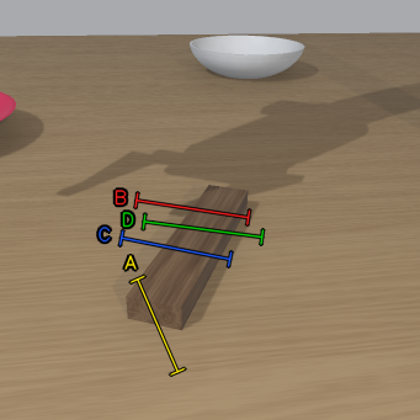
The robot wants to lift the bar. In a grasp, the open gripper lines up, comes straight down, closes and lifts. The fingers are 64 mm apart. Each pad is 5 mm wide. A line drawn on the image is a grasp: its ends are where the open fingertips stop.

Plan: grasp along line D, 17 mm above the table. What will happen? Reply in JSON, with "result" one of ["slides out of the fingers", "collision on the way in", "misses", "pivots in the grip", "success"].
{"result": "misses"}
